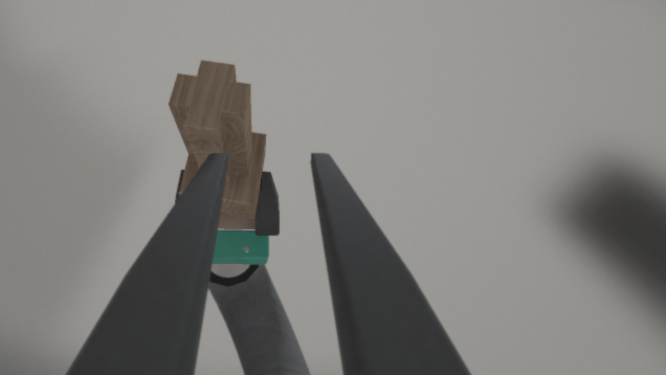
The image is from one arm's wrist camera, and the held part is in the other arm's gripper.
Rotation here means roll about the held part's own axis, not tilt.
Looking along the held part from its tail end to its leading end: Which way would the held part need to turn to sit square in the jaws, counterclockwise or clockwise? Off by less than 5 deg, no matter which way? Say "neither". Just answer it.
clockwise
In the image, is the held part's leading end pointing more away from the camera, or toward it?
toward
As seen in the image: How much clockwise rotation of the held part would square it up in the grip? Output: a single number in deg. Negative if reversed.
-8
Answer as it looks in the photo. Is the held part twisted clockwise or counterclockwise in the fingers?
clockwise
